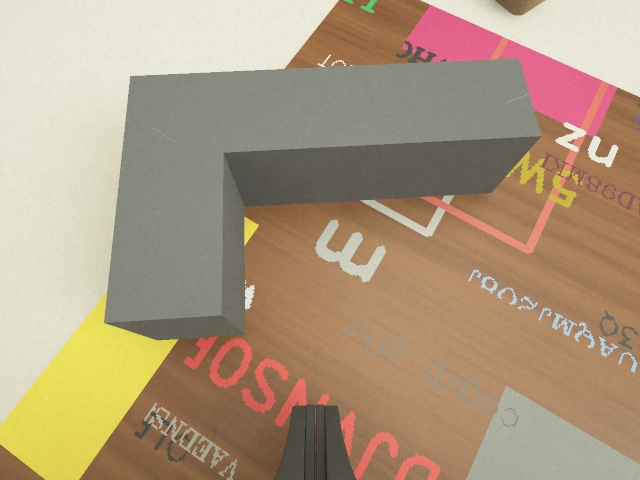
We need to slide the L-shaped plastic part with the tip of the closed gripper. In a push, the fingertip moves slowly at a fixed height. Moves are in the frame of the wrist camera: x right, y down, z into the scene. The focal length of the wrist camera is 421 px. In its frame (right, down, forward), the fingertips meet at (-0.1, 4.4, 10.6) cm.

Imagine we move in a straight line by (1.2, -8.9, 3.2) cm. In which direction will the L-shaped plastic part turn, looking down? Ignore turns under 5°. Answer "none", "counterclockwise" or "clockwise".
counterclockwise
